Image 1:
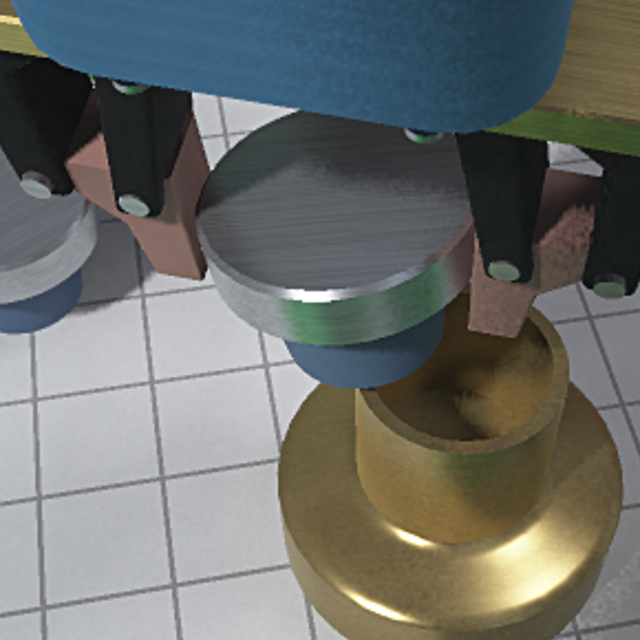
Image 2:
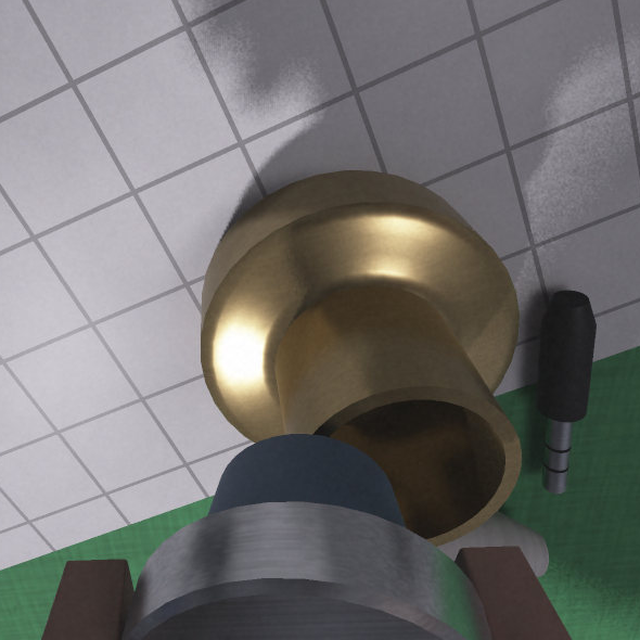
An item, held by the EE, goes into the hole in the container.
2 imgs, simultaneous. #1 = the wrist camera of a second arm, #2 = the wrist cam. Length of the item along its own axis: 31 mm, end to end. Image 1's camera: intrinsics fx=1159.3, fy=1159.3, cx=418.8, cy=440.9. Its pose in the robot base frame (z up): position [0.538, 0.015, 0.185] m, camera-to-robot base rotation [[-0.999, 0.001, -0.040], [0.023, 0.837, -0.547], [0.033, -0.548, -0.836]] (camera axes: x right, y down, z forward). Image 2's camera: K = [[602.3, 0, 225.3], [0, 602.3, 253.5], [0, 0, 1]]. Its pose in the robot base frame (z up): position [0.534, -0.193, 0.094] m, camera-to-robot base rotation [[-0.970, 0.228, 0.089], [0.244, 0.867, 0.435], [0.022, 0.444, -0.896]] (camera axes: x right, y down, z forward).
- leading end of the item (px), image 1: [364, 326]
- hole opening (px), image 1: [462, 363]
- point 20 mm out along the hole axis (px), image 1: [470, 289]
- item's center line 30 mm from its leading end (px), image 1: [337, 196]
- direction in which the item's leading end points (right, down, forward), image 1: [0.10, 0.59, 0.80]
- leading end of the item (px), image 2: [304, 502]
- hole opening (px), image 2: [406, 477]
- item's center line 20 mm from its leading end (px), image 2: [304, 624]
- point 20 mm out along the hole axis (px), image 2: [448, 589]
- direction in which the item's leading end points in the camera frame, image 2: [0.12, -0.42, 0.90]
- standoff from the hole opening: 4.9 mm
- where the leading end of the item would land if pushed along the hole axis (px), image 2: [300, 478]
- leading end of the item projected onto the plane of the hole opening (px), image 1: [365, 343]

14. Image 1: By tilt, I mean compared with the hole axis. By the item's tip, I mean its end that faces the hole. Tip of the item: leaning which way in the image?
Right

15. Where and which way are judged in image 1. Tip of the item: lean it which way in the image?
Left

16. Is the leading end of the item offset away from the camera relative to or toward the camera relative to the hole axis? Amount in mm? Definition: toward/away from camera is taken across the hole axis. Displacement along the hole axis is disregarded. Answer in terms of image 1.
away, 3.4 mm

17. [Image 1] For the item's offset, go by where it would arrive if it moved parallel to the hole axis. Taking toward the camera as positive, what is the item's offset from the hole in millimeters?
-3.4 mm

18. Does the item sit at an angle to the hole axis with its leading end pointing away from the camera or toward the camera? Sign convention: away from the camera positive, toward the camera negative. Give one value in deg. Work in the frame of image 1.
-3

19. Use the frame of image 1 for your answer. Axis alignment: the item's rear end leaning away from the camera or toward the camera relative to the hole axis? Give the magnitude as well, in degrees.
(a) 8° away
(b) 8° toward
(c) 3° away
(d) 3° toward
c

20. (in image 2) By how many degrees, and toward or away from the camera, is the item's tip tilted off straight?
4 degrees, away from the camera.

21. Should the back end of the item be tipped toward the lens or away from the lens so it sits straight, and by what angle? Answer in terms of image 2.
Away from the lens, 4°
